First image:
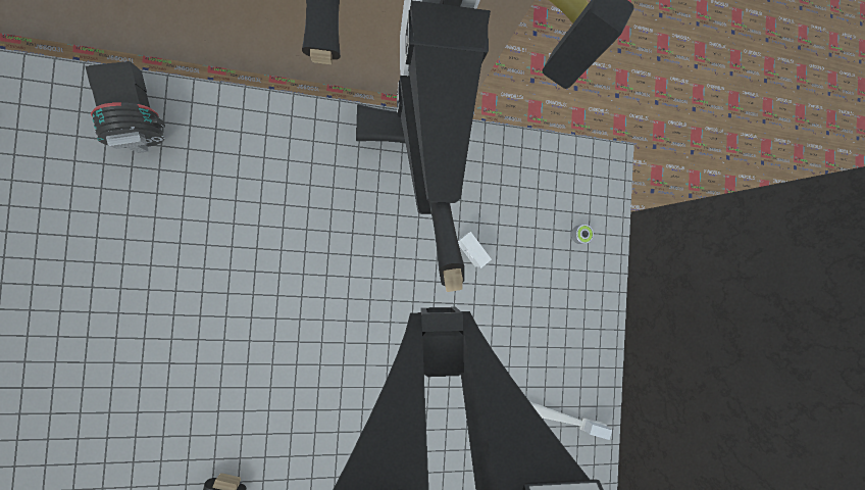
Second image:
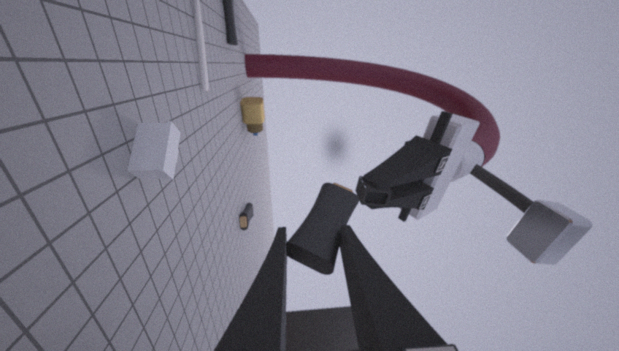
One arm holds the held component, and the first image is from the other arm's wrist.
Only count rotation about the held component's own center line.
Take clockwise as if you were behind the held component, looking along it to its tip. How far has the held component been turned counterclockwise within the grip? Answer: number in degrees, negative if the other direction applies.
-13

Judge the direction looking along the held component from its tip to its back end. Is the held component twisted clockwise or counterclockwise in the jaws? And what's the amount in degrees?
13° counterclockwise

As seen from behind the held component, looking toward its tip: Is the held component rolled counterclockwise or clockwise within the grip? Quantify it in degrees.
13° clockwise
